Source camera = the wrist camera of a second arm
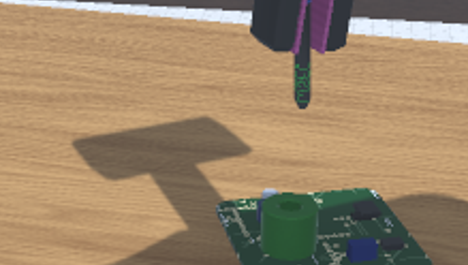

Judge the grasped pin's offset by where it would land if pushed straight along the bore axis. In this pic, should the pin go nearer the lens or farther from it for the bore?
Nearer
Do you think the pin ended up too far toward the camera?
No
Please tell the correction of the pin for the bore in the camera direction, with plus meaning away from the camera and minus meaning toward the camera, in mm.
-9.1 mm
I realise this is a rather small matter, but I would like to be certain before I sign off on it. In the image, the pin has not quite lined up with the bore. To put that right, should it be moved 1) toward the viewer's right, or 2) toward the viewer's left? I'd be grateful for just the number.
2
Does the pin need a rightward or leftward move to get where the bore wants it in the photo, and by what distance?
Leftward, 2.1 mm
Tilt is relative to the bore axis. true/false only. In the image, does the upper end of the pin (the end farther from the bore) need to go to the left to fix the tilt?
false
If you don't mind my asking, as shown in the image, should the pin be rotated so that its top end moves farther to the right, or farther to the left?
Its top end should move 3° farther to the right.
